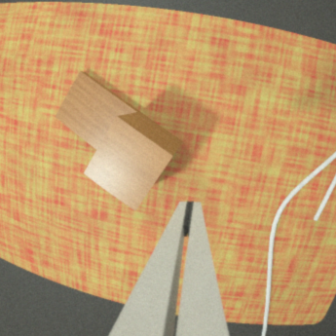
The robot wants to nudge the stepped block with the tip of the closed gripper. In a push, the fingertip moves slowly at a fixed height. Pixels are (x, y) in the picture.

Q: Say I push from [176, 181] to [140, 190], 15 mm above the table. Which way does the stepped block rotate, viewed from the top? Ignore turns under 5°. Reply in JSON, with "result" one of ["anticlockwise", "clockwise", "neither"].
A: {"result": "clockwise"}
